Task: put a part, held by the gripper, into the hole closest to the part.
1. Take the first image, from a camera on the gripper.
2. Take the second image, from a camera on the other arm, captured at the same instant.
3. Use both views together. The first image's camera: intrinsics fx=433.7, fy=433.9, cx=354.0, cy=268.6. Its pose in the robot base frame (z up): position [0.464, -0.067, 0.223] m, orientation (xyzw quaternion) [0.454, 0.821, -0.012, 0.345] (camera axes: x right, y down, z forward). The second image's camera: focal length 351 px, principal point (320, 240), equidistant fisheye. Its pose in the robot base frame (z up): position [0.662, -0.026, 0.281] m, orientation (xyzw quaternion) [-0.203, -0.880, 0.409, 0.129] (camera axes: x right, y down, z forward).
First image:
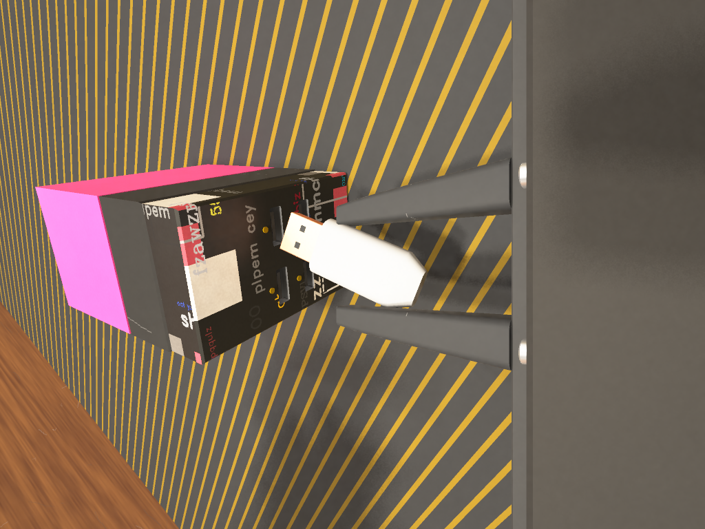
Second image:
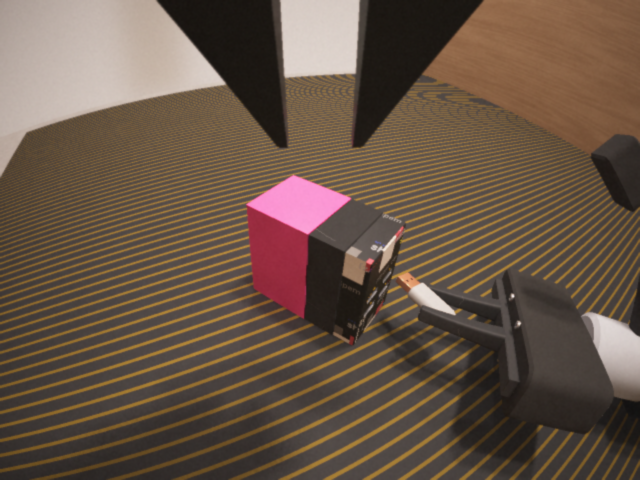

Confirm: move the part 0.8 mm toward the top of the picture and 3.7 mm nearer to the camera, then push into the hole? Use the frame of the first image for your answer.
No. That move goes the wrong way. Swing the part's back end 13° toward the top of the picture and 11° nearer to the camera, pivoting on its tip. Turn it 17° anticlockwise, as seen from its back end. Shift the part 0.8 mm toward the top of the picture and 3.7 mm further from the camera. Then guide it straight in.
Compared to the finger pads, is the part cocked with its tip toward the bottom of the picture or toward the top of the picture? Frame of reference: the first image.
up
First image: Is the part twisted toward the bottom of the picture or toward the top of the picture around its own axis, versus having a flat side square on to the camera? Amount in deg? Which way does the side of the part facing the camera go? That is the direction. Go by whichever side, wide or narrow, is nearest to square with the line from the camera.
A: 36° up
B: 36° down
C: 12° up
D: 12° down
D
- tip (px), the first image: (288, 230)
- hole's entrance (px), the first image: (277, 226)
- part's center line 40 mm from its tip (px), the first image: (404, 282)
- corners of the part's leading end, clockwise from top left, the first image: (290, 211), (298, 212), (287, 248), (279, 248)
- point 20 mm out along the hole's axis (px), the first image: (324, 233)
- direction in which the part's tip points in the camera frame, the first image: [-0.85, -0.39, 0.36]
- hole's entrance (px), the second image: (387, 275)
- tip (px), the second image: (401, 276)
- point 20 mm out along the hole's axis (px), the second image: (415, 288)
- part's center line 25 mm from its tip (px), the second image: (430, 302)
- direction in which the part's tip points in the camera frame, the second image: [-0.62, -0.60, 0.50]
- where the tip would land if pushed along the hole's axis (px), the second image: (389, 270)
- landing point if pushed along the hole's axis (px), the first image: (268, 227)
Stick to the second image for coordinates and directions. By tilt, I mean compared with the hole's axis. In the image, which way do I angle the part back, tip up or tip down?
Tip down
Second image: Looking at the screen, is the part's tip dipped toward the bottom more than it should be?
No
